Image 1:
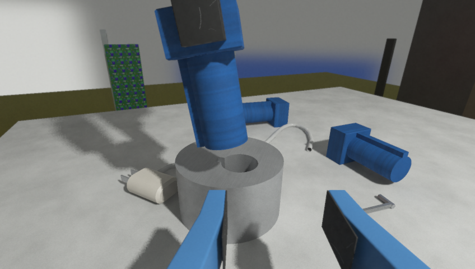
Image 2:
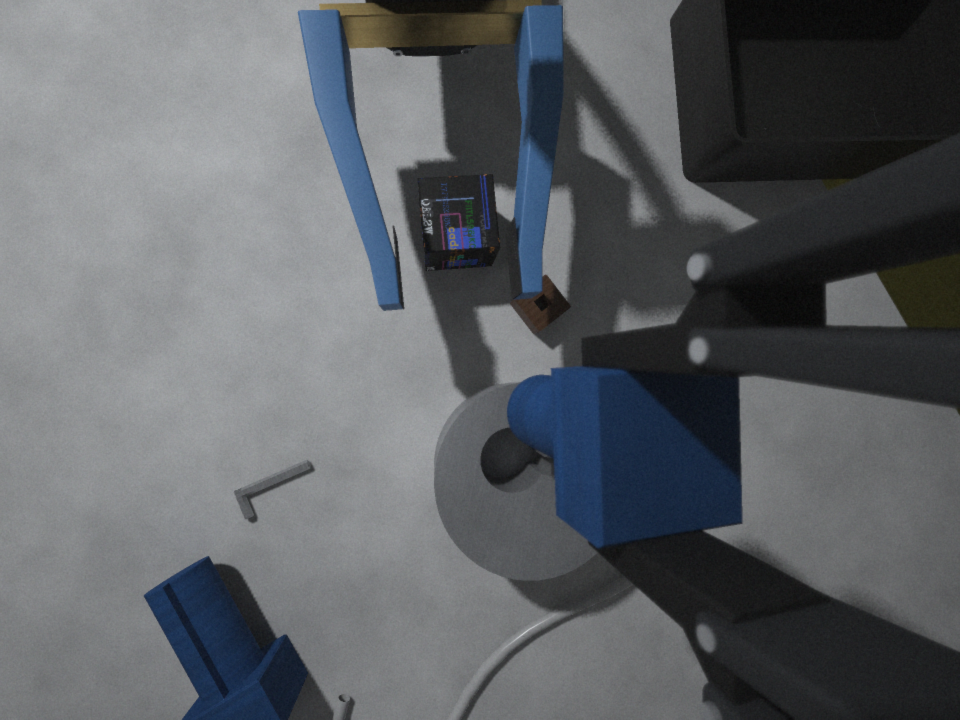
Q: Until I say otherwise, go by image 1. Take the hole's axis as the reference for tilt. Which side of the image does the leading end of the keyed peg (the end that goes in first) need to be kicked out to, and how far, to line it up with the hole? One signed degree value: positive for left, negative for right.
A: 10°
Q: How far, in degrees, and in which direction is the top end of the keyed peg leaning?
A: 10° to the left
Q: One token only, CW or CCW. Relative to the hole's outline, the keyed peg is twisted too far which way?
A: CCW
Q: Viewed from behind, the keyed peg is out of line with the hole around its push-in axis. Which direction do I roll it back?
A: Clockwise
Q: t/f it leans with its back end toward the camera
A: false
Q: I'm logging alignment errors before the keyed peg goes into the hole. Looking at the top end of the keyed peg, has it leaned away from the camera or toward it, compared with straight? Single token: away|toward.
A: away
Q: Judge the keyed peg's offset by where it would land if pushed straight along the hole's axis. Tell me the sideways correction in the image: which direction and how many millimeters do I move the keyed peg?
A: Right, 10.2 mm
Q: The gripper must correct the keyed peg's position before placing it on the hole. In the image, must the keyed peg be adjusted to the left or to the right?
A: To the right
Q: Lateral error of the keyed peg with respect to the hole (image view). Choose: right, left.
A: Left
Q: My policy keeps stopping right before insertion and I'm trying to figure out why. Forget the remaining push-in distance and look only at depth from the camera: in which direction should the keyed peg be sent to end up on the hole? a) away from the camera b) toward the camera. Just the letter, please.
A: a
